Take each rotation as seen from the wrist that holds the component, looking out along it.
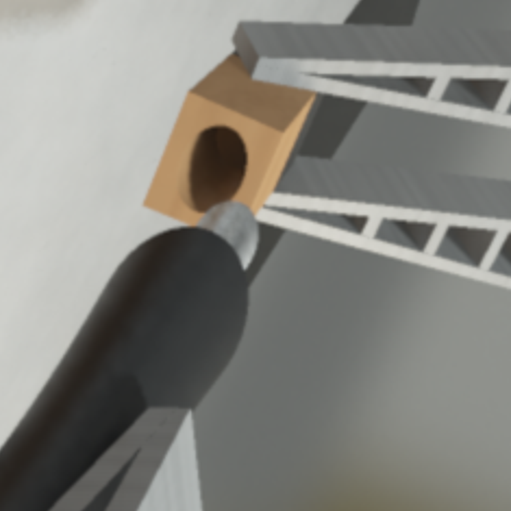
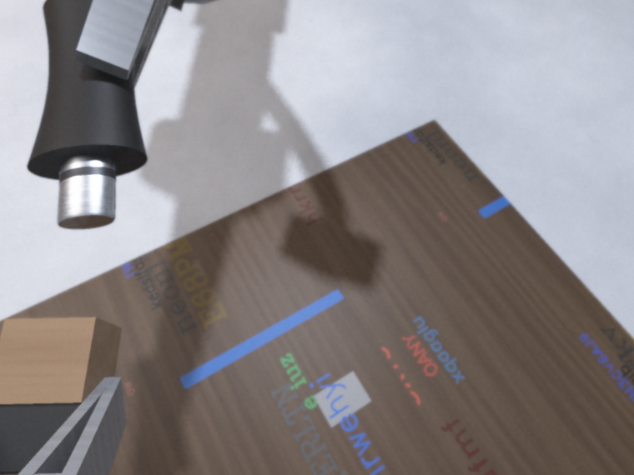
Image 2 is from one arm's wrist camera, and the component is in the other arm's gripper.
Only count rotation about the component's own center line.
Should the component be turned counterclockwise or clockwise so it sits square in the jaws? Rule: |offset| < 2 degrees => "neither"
Counterclockwise
